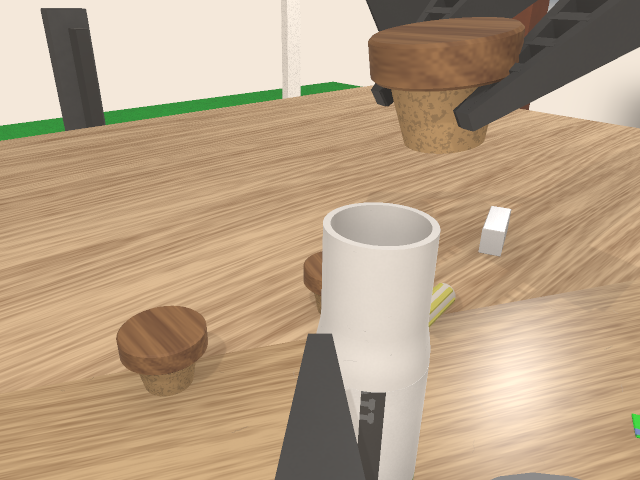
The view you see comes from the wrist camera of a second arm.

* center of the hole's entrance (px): (381, 223)
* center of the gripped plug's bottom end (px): (443, 139)
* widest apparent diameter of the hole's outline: 102 px
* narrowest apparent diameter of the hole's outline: 41 px
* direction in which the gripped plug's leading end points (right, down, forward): [0.12, 0.86, 0.49]
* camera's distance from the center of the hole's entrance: 16.6 cm
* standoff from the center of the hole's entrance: 25 mm
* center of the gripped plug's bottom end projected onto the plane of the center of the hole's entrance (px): (435, 209)

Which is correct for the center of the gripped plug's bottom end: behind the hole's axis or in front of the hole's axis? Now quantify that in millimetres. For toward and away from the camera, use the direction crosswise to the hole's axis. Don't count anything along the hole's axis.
behind, 17 mm

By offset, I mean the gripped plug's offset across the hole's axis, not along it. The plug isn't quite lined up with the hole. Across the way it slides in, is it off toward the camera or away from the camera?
away

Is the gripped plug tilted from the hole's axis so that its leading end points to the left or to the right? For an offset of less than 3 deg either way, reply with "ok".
right

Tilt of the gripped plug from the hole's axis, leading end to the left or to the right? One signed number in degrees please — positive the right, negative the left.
7

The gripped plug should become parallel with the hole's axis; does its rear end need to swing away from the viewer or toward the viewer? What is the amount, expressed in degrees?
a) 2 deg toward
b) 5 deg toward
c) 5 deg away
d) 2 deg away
c
